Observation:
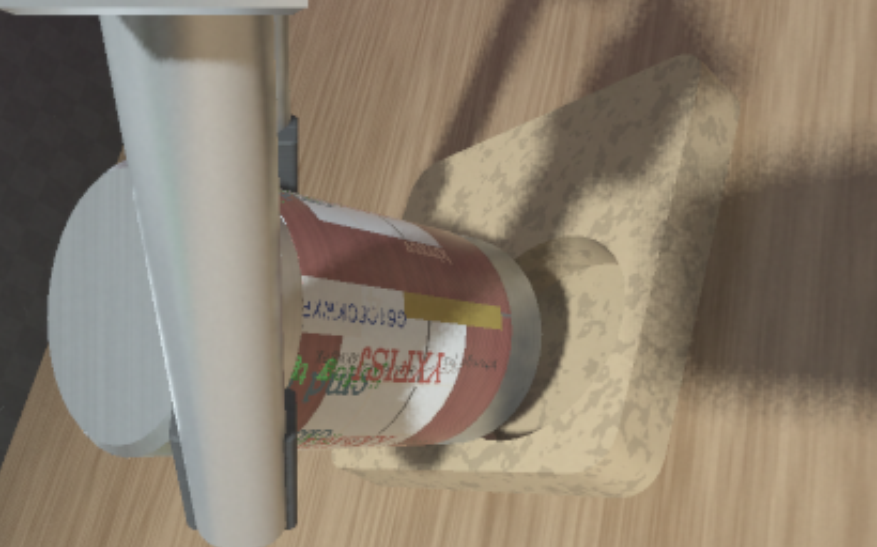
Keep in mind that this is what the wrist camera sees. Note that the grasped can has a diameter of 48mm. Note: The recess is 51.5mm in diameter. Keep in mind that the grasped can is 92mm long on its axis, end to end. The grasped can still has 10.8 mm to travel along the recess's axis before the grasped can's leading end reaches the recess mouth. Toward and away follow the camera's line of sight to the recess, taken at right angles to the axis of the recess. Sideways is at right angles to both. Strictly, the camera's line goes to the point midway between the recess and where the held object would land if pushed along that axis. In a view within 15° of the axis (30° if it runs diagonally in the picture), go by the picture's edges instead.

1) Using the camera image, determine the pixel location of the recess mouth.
(528, 336)

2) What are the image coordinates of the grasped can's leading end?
(454, 341)

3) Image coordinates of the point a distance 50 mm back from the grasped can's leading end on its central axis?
(302, 326)

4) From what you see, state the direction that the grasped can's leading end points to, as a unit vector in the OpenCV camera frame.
[0.71, 0.00, 0.70]

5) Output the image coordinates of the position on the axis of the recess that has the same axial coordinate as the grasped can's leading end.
(495, 316)

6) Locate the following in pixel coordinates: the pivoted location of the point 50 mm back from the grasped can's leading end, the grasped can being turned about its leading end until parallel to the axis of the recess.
(281, 241)

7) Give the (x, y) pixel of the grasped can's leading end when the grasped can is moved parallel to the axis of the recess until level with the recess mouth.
(486, 360)

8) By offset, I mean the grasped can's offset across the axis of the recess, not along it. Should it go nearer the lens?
Yes

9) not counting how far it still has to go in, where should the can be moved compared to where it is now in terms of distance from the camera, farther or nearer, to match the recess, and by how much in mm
nearer, 8.5 mm

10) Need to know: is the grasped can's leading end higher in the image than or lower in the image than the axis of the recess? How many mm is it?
lower, 9.6 mm

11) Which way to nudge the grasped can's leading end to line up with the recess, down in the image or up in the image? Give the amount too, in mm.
up, 9.6 mm

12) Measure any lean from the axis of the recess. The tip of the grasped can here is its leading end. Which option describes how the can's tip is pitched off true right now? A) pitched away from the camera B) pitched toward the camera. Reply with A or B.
A

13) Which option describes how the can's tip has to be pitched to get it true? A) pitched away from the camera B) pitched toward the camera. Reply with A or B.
B

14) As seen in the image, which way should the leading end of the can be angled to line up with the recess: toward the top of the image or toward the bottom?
bottom

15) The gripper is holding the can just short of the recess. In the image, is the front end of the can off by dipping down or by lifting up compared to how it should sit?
up
